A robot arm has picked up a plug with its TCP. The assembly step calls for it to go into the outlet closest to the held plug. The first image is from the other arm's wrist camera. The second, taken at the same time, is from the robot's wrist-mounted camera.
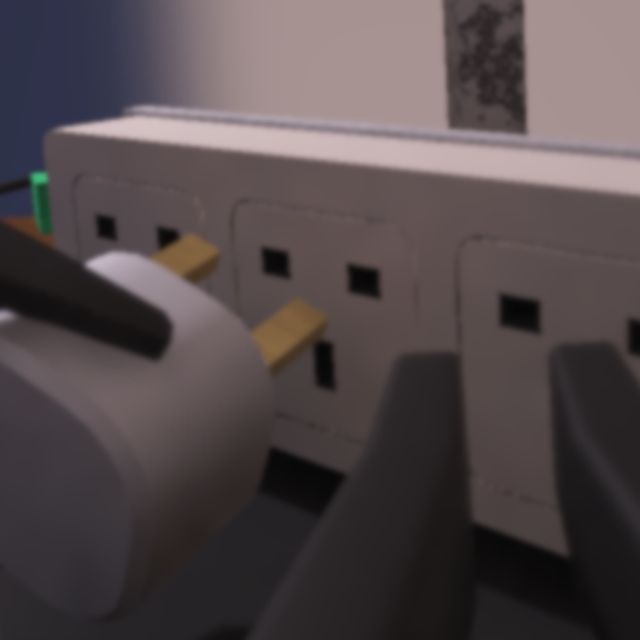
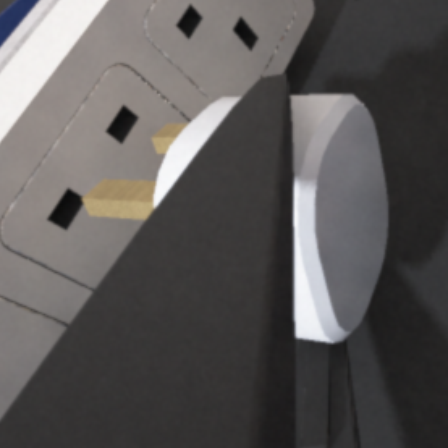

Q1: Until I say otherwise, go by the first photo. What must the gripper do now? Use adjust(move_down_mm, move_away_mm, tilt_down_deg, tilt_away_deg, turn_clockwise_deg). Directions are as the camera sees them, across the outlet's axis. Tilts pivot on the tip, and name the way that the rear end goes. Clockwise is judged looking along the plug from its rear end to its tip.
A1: adjust(3.9, -2.4, -13, 6, -27)
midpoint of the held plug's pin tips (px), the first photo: [247, 326]
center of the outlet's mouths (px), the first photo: [321, 324]
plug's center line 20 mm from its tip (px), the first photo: [168, 385]
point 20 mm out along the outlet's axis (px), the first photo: [232, 356]
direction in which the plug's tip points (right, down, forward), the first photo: [0.50, -0.36, 0.79]
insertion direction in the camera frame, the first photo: [0.67, -0.18, 0.72]
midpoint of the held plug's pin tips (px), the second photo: [145, 202]
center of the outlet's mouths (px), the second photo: [126, 185]
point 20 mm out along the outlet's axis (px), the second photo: [182, 197]
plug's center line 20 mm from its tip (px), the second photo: [225, 206]
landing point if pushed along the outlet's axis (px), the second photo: [109, 194]
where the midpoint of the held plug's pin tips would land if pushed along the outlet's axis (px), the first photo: [306, 306]
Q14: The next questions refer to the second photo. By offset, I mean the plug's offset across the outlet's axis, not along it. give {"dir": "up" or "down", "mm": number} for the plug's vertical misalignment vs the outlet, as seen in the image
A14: {"dir": "down", "mm": 3}
